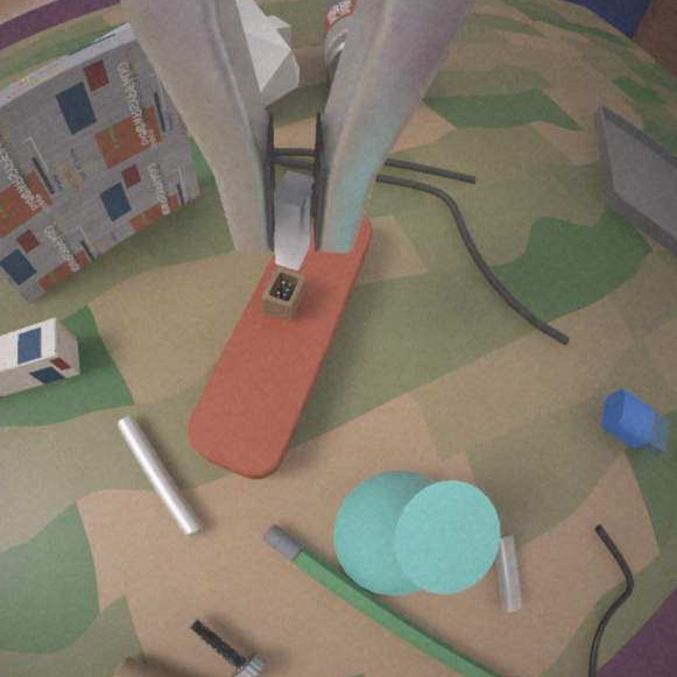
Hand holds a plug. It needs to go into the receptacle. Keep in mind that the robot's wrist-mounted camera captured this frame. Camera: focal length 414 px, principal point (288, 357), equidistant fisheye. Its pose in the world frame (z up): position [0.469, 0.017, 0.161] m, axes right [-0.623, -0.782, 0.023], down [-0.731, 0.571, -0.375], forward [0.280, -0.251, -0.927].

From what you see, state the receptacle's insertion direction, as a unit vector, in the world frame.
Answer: [0.00, 0.00, -1.00]
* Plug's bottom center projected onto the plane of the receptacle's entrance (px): (290, 300)
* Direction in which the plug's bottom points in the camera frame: [0.00, 0.40, 0.92]
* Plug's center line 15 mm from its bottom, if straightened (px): (294, 223)

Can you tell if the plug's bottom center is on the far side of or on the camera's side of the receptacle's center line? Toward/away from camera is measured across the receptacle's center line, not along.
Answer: Camera's side

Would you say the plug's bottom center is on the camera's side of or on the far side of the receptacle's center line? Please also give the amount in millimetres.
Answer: 5.9 mm to the camera's side

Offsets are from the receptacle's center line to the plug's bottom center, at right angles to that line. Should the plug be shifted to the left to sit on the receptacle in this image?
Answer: Yes

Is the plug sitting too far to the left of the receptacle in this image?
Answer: No

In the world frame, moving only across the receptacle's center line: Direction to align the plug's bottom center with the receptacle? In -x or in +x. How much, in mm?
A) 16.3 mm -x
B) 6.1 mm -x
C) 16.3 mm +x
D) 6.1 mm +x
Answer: D
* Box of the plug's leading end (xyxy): [274, 239, 310, 271]

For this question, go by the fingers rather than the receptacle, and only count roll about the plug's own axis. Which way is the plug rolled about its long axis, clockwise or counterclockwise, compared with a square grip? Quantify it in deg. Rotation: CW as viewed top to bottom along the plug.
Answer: 21.6° clockwise

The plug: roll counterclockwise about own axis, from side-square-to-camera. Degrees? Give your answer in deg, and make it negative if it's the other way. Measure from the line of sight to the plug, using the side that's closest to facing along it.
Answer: -20.8

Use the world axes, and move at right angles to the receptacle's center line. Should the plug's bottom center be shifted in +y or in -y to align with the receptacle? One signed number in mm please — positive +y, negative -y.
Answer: -2.0

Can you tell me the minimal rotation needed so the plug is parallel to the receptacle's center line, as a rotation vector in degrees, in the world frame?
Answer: [0, -2, 0]

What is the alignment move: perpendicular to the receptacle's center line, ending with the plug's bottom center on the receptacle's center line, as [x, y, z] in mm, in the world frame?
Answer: [6.1, -2.0, 0.0]
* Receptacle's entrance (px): (284, 286)
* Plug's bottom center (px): (292, 255)
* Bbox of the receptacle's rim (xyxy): [267, 271, 300, 302]
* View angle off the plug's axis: 38.0°

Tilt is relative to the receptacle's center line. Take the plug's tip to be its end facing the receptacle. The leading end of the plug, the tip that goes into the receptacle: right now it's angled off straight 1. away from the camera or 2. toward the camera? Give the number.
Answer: 2

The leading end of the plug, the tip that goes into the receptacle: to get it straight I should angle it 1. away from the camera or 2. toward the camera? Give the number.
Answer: 1
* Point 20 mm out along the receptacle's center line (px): (285, 254)
